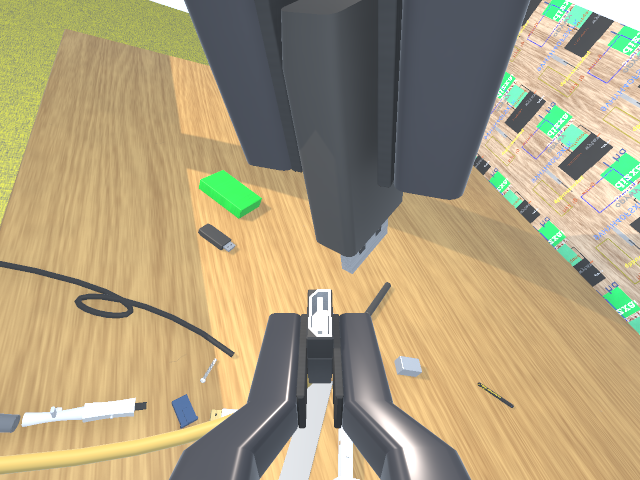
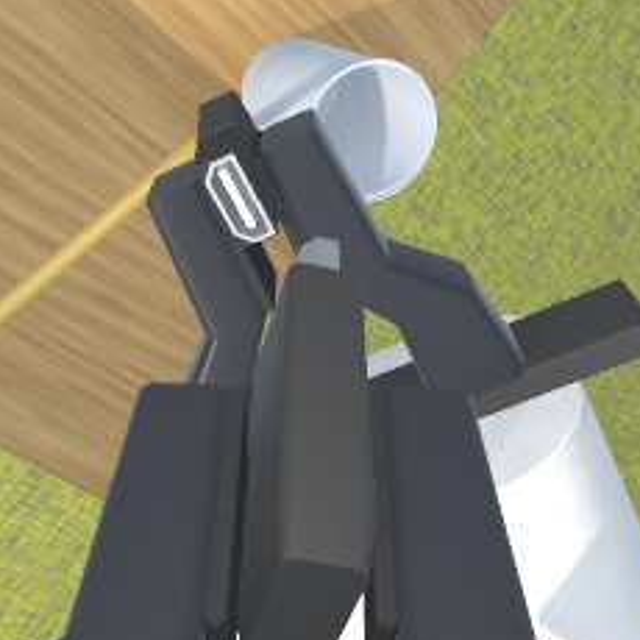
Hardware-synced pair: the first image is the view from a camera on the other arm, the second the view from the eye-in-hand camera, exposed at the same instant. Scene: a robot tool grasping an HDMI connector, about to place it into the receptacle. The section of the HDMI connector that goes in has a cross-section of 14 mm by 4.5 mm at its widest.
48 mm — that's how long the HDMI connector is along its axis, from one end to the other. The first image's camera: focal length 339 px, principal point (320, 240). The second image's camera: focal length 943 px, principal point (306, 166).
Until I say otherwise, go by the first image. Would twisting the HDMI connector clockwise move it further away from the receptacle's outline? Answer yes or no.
Yes
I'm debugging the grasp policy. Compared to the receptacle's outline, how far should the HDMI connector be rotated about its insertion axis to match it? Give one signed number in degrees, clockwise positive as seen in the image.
-38.8°
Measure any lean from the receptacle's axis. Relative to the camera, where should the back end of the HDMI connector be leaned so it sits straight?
Away from the camera
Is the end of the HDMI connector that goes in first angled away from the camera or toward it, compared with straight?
away
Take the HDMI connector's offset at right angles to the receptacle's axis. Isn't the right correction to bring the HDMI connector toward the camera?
No
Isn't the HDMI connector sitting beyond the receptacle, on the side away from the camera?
No
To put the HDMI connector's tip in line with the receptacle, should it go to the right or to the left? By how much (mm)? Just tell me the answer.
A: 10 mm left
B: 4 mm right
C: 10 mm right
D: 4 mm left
A
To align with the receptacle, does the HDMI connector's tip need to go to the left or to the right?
Left
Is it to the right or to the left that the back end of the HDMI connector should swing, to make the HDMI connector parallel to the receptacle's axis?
Right
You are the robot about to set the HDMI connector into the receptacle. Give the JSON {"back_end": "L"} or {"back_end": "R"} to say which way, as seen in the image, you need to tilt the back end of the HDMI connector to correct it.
{"back_end": "R"}
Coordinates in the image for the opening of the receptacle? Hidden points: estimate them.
(320, 311)
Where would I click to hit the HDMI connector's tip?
(362, 249)
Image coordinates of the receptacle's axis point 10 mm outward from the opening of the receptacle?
(320, 288)
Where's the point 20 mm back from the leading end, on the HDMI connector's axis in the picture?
(358, 176)
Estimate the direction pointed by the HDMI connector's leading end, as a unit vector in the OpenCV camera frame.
[0.12, 0.67, 0.73]
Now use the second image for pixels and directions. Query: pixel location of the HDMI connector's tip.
(307, 276)
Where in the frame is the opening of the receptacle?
(237, 201)
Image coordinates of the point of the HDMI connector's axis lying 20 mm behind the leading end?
(305, 390)
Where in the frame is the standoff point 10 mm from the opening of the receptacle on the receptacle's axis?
(237, 233)
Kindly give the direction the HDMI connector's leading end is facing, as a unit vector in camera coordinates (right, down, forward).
[0.01, -0.55, 0.83]
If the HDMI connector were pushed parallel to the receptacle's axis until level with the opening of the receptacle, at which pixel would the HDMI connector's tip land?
(296, 187)
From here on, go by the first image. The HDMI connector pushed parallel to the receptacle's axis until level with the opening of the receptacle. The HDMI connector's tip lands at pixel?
(354, 317)
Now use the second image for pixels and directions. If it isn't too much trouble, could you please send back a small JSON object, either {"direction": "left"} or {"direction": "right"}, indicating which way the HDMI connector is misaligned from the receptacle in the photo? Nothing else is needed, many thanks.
{"direction": "right"}
